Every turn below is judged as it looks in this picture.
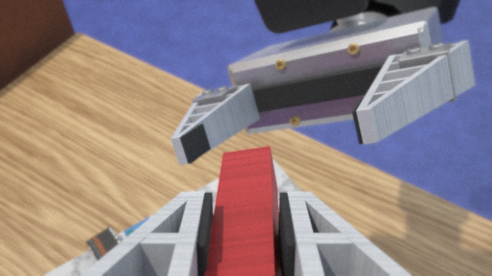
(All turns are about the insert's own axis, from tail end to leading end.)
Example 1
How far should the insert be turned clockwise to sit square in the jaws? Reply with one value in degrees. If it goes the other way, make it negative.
10
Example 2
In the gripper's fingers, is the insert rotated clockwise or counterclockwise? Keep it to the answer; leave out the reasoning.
Counterclockwise
